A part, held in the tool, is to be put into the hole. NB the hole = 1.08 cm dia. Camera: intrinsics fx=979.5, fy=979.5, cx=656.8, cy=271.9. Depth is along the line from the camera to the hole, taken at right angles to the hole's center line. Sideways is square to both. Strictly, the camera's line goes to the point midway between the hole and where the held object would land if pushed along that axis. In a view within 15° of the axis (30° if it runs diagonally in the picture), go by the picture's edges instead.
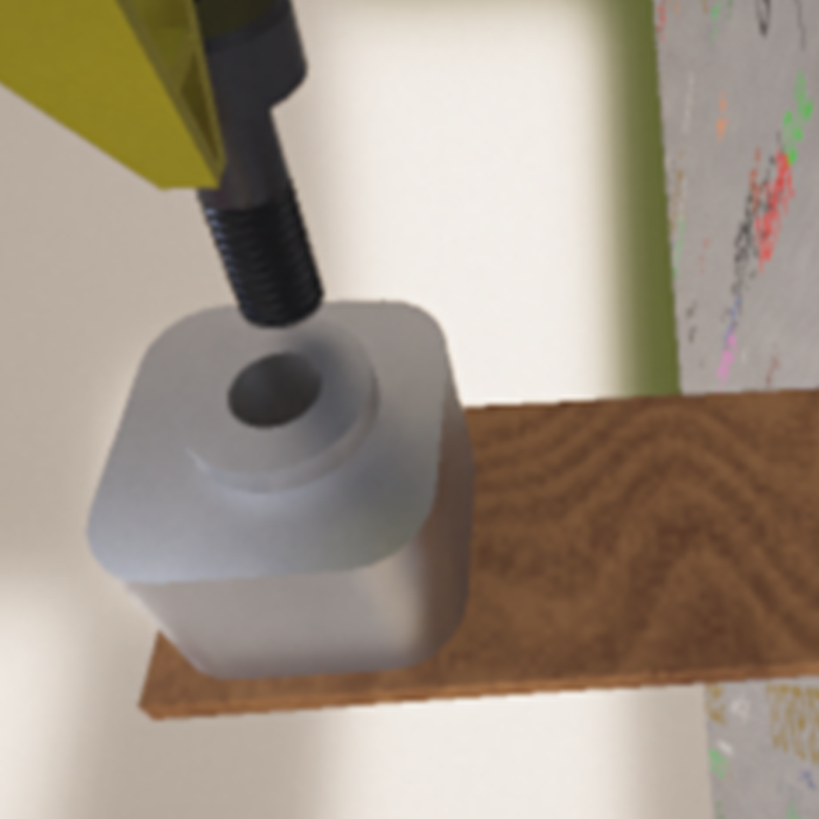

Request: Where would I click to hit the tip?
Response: [283, 302]
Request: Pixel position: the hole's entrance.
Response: [275, 389]
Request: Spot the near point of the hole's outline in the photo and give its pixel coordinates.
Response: [289, 422]
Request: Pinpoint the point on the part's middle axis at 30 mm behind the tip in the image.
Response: [210, 82]
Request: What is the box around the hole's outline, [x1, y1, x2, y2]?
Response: [227, 352, 322, 428]
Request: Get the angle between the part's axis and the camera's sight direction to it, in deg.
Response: 50°
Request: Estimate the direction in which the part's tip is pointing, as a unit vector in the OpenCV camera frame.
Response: [-0.01, 0.75, 0.66]
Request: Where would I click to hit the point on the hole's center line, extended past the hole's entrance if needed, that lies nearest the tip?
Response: [261, 360]
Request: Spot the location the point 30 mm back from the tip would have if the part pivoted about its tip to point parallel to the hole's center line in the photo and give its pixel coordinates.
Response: [200, 104]
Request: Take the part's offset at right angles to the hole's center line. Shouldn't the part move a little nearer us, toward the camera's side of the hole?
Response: Yes
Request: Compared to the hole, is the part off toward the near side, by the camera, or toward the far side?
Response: Toward the far side, 7.0 mm.
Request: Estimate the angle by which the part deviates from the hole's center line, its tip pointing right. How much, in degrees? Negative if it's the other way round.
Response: -3
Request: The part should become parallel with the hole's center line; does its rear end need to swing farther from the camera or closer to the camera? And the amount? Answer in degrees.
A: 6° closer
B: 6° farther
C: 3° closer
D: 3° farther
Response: A
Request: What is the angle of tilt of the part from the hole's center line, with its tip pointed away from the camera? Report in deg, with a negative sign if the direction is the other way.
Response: -6
